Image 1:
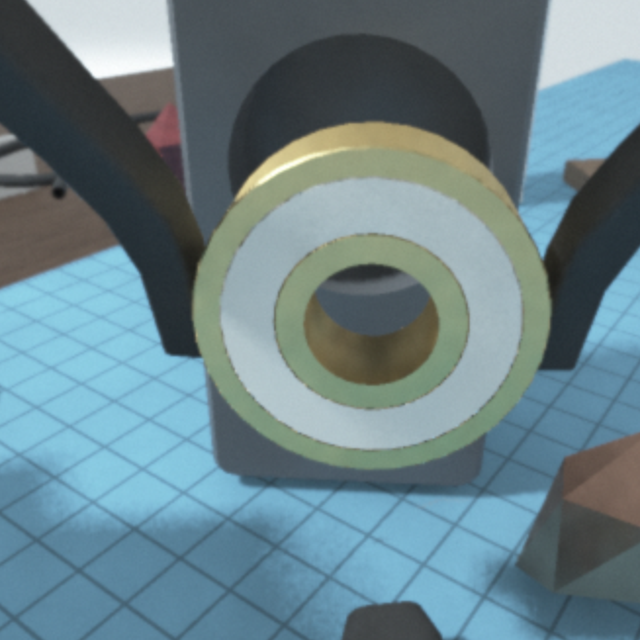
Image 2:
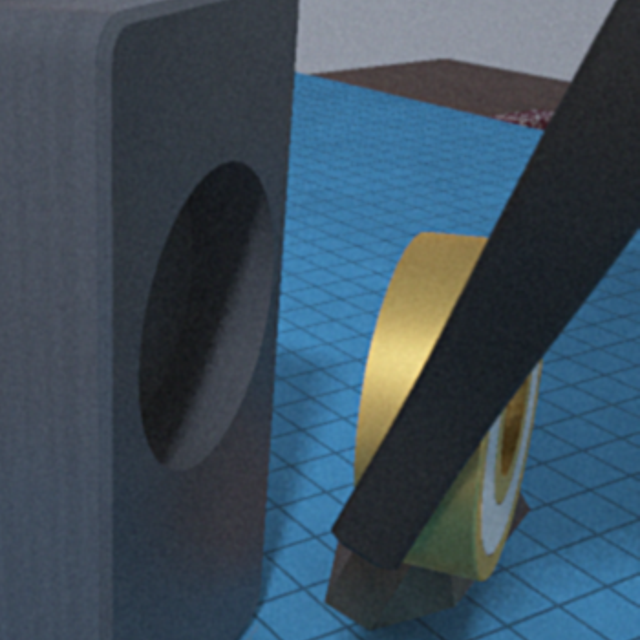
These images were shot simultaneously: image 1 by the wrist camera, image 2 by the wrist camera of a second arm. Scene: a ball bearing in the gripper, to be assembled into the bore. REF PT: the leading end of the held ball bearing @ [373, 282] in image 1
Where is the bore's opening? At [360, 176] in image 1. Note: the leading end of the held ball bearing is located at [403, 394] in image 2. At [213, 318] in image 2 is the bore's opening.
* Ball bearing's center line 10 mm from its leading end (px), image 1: [372, 311]
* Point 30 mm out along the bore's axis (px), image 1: [349, 241]
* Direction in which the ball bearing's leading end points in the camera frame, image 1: [0.01, -0.46, 0.89]
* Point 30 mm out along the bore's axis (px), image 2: [414, 360]
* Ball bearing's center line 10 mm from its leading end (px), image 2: [477, 406]
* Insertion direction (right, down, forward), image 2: [-0.84, -0.20, 0.50]
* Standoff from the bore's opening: 28.3 mm
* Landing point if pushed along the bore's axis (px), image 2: [221, 353]
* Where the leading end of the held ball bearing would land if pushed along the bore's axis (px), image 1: [378, 215]
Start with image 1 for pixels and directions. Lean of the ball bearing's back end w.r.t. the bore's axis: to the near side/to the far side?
Near side
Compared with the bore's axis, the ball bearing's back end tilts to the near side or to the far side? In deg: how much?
Near side, 3°
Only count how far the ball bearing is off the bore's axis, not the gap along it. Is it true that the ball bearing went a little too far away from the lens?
Yes
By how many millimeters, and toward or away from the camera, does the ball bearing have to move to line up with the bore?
6.8 mm toward the camera.
